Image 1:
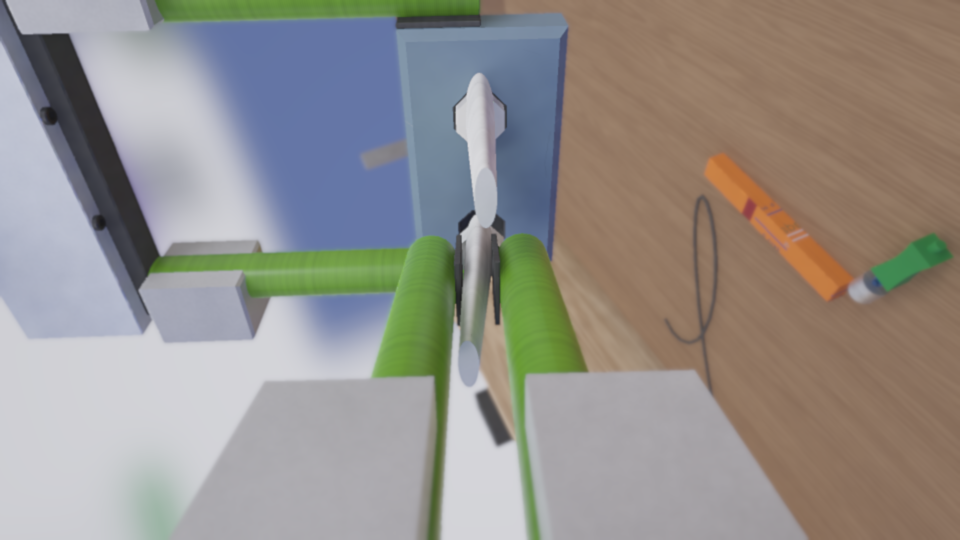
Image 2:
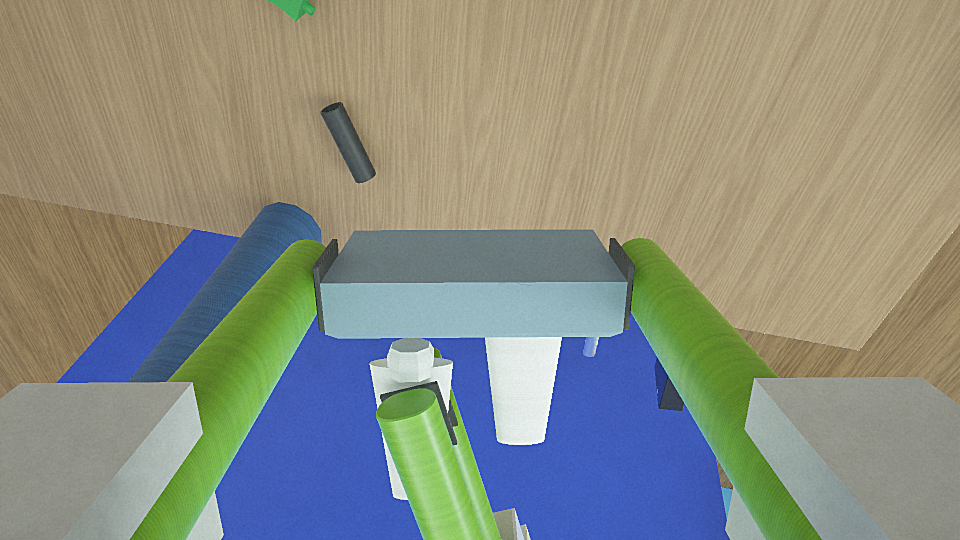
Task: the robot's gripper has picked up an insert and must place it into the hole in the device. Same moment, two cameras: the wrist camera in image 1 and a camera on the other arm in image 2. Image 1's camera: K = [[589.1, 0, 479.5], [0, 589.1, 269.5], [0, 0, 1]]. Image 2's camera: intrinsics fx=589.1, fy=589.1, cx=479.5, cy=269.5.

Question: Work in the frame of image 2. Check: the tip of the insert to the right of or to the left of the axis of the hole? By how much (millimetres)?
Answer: 3.9 mm right
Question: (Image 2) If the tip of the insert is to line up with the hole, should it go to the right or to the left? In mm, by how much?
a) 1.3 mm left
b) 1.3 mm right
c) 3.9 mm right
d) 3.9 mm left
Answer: d
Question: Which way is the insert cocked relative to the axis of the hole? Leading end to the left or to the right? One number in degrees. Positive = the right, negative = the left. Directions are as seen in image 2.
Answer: 0
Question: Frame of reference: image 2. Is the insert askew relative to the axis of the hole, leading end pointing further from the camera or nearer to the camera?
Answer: Further
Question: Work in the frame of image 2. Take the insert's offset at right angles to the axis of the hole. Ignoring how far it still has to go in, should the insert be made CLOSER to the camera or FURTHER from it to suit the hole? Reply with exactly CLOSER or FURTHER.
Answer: FURTHER
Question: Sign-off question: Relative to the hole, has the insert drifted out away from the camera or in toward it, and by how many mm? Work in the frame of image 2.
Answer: In toward the camera, 1.1 mm
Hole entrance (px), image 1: [481, 230]
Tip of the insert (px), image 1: [481, 239]
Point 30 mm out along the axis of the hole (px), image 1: [485, 290]
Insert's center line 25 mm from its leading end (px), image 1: [475, 293]
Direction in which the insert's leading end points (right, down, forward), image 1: [0.06, -0.59, 0.81]
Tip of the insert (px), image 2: [410, 344]
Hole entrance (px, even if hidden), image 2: [394, 308]
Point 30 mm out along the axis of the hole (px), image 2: [399, 399]
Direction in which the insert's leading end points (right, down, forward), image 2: [-0.01, -0.96, -0.27]
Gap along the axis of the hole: 11.4 mm
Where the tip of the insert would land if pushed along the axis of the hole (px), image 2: [408, 308]
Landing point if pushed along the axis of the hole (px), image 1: [480, 219]
